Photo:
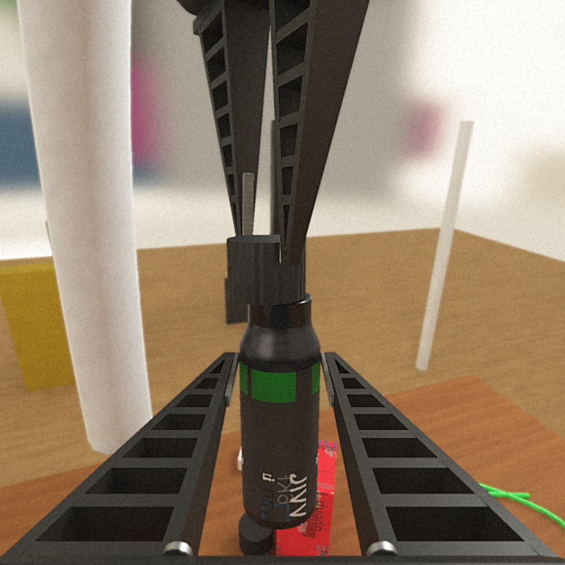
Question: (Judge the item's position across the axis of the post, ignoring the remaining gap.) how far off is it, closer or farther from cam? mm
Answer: closer, 2.9 mm
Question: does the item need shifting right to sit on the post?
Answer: yes
